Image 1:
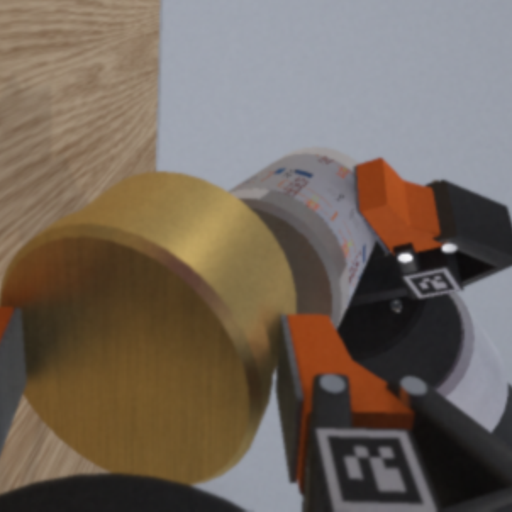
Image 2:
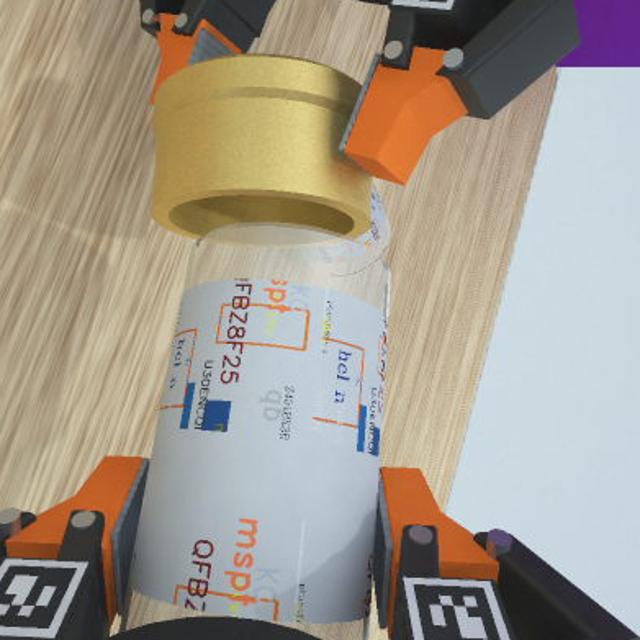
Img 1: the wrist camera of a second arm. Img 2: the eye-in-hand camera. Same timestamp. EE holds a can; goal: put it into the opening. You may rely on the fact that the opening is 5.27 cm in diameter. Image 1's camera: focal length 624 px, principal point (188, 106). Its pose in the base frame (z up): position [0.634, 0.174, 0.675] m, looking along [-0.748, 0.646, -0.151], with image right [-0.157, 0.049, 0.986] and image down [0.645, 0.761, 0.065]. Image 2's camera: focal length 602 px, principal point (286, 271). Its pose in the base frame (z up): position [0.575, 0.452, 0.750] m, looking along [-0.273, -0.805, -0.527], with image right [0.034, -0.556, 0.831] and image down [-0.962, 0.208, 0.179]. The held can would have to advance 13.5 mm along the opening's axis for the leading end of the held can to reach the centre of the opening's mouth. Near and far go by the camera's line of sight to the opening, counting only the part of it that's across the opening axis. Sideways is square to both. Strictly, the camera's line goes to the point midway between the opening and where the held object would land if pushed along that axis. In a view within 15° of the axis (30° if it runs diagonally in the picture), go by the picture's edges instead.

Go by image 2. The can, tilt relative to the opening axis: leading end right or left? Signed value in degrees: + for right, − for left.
+5

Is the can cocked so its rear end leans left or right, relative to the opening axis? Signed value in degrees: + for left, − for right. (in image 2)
+5

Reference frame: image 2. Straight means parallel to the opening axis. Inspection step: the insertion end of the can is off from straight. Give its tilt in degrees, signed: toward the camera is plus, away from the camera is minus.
-10°

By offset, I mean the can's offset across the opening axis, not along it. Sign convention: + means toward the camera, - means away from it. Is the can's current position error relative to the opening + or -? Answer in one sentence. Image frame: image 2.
The error is +.

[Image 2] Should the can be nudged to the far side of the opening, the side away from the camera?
Yes

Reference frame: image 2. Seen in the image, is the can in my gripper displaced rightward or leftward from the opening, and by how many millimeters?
Rightward, 8.1 mm

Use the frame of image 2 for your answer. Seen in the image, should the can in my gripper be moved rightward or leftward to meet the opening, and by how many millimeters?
Leftward, 8.1 mm

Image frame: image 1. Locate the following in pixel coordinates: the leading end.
(246, 290)

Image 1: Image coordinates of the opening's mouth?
(180, 281)

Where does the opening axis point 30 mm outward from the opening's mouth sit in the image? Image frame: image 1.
(220, 229)

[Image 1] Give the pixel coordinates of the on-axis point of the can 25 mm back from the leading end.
(271, 261)

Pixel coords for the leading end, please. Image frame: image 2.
(290, 261)

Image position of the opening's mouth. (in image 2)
(261, 223)

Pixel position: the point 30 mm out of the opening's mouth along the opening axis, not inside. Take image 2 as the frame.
(257, 329)

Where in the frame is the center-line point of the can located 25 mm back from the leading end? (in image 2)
(278, 356)

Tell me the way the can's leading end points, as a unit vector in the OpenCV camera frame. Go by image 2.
[0.12, -0.93, 0.35]

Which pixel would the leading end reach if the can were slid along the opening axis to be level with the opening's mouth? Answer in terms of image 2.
(292, 211)

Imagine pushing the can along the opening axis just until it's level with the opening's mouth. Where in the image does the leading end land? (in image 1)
(230, 318)
